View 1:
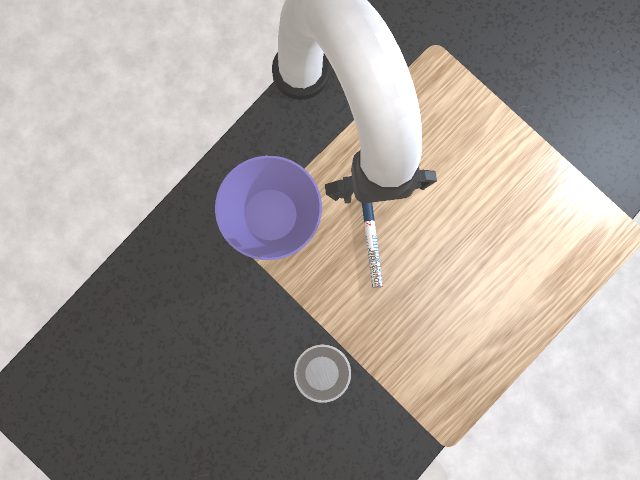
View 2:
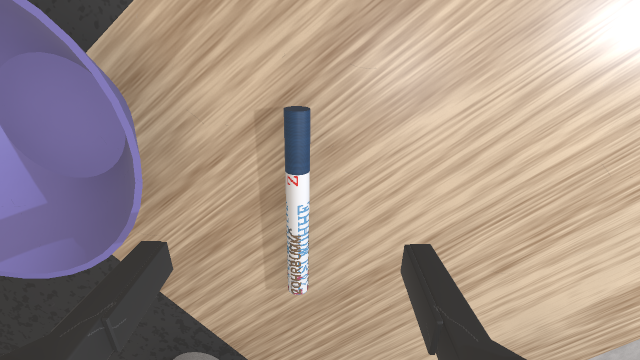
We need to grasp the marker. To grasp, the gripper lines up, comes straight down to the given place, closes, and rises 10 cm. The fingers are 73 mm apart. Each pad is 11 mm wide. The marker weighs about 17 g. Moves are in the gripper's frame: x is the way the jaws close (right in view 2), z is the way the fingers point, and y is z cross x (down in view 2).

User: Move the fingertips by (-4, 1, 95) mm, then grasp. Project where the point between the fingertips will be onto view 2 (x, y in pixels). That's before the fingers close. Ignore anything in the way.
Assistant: (295, 156)

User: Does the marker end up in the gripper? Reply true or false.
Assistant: false
